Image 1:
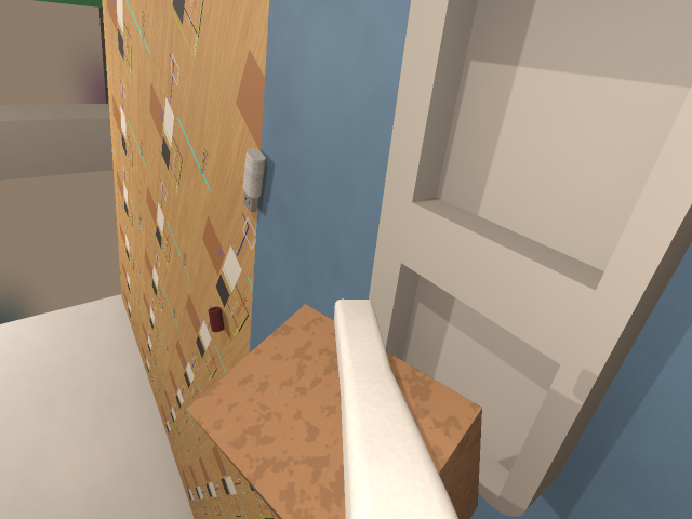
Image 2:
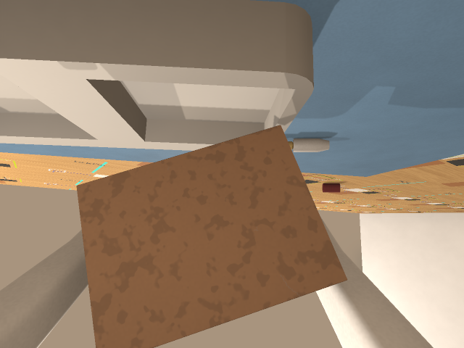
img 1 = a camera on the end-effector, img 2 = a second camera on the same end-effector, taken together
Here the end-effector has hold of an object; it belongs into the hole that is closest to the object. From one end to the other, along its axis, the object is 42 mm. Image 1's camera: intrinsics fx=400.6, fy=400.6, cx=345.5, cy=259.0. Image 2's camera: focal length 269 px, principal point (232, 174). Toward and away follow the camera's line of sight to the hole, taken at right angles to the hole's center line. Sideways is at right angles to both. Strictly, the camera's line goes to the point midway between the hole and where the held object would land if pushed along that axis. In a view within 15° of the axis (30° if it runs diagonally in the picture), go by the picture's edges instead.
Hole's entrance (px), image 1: (447, 376)
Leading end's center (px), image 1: (392, 405)
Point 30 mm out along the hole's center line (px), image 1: (379, 417)
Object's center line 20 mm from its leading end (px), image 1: (348, 459)
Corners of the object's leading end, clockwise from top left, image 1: (305, 303), (482, 407), (478, 505), (342, 403)
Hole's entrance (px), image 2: (200, 122)
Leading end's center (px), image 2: (197, 185)
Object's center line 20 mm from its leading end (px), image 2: (212, 238)
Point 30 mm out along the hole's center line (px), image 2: (196, 202)
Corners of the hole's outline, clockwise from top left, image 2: (85, 79), (296, 89), (263, 146), (144, 141)
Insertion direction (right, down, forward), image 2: [0.03, -0.98, 0.18]
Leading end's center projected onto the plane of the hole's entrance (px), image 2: (200, 123)
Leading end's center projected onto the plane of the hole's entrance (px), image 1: (444, 374)

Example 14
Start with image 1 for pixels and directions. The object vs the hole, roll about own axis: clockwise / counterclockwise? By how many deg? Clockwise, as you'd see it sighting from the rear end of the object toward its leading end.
3 degrees counterclockwise

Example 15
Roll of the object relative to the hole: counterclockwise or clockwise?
Counterclockwise

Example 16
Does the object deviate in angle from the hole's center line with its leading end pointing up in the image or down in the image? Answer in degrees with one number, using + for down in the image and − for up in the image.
-18

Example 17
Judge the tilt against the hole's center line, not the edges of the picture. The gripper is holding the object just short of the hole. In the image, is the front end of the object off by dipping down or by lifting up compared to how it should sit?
up

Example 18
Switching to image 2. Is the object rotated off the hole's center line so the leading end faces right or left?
Left

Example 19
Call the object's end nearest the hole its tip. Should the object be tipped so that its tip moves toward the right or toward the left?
Its tip should move toward the right.
